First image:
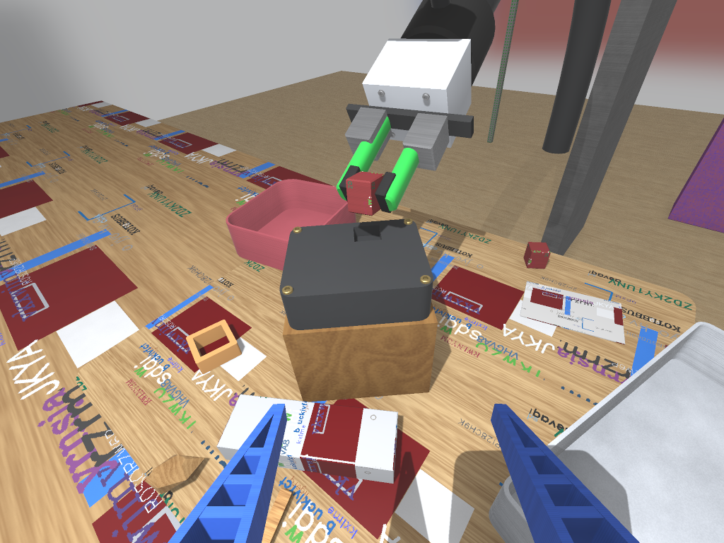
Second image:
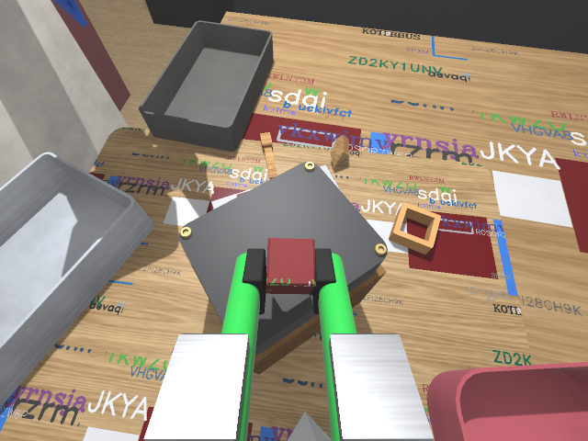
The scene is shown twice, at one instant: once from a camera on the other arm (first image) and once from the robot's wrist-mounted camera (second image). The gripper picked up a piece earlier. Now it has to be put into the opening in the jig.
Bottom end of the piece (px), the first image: x=367, y=209
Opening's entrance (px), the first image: x=367, y=233
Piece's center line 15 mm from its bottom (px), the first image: x=365, y=188
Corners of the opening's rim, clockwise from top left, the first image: x=353, y=226, x=379, y=224, x=381, y=239, x=354, y=241
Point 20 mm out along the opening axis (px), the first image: x=365, y=209
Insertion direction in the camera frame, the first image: [0.06, 0.77, 0.64]
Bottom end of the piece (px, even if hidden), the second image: x=287, y=273
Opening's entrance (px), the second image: x=289, y=286
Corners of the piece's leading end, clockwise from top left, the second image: x=269, y=254, x=305, y=255, x=306, y=292, x=267, y=292
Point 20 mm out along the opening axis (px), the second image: x=289, y=274
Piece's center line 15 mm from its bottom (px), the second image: x=289, y=265
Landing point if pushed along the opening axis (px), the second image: x=287, y=285
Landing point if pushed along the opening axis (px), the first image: x=368, y=233
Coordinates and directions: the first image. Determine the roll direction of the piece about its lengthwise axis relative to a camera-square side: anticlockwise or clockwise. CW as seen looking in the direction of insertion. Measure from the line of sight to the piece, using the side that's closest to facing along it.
Clockwise
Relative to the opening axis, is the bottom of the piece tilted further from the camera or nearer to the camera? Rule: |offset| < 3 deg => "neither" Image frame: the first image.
Nearer
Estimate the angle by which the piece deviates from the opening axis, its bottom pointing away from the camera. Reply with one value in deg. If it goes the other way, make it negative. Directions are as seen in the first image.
-8
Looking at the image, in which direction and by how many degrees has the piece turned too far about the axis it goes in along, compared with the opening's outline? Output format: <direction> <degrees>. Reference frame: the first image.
clockwise 33
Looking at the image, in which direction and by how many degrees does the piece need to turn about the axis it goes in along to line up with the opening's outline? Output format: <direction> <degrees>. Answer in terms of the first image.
counterclockwise 33
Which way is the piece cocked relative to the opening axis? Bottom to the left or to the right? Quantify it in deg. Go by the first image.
0 deg
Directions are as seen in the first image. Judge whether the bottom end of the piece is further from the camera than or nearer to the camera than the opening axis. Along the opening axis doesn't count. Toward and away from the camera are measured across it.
Nearer
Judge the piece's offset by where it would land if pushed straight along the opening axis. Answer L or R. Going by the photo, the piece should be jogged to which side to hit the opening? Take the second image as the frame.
R
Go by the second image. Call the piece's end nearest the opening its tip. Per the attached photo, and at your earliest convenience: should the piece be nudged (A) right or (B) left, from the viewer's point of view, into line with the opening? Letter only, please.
A
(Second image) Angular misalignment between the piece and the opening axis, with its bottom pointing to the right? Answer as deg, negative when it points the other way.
-4
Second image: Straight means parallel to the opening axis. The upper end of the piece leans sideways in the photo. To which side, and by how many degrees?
Right, 4°
